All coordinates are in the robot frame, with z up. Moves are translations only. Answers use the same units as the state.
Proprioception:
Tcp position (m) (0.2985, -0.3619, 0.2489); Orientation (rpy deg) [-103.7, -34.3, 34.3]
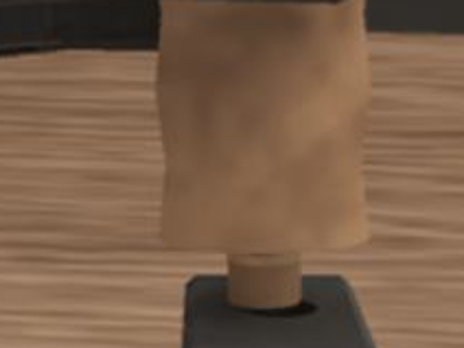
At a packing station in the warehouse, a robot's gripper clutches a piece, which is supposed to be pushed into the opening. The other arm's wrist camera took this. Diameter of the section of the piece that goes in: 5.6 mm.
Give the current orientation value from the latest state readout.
[-103.7, -34.3, 34.3]
